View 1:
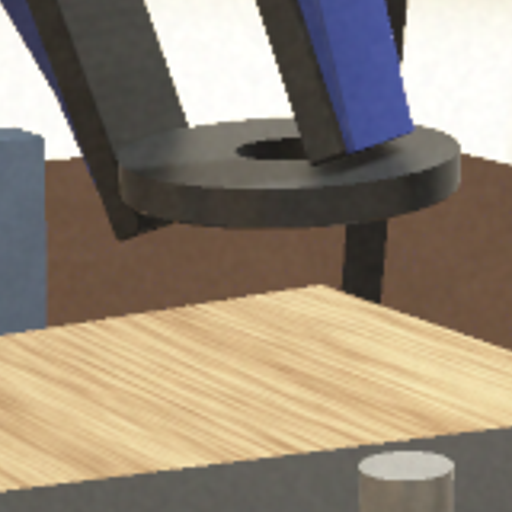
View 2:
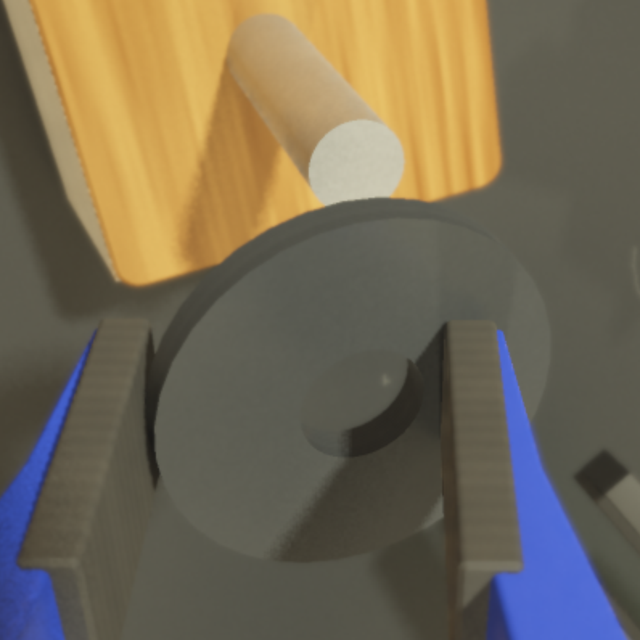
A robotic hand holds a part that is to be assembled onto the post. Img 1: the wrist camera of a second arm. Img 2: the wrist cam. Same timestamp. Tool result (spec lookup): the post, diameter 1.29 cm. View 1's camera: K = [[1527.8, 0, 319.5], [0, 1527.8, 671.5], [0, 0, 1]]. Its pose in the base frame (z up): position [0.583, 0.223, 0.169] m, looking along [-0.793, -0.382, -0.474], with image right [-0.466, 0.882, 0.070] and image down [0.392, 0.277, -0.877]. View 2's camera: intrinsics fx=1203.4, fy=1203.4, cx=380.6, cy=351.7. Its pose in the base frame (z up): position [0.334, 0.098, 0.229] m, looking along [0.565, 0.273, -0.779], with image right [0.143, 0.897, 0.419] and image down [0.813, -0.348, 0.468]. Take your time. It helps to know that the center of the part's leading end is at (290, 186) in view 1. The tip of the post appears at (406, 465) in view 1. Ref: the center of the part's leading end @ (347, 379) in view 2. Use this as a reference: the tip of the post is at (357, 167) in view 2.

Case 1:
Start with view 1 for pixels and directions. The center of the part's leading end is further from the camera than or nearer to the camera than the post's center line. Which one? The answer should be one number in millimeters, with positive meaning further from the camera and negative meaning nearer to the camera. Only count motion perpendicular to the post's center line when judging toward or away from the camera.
1.6
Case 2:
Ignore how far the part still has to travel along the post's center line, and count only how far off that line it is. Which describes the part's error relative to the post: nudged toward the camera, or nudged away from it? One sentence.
It's nudged away from the camera.
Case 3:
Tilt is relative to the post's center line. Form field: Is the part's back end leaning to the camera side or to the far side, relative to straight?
The back end leans 5° to the camera side.
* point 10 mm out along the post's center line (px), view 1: (405, 393)
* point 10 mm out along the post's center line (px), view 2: (381, 198)
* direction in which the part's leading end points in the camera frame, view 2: [-0.36, -0.55, 0.75]
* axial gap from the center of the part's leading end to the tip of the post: 36.6 mm
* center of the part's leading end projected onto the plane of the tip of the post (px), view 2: (263, 232)
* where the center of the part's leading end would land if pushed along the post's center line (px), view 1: (299, 464)
